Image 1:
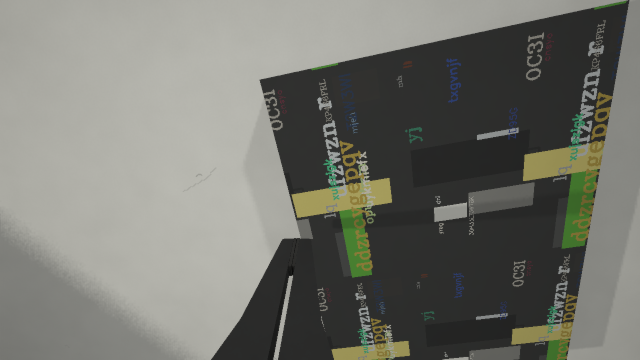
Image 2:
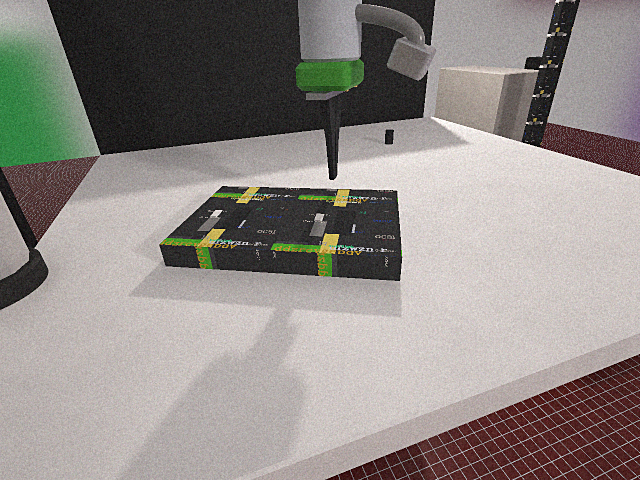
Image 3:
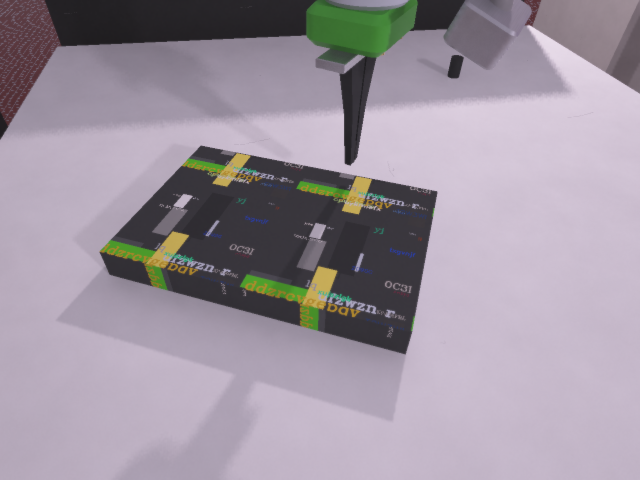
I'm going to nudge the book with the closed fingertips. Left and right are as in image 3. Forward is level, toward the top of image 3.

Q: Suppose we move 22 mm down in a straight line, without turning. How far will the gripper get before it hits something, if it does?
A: About 15 mm
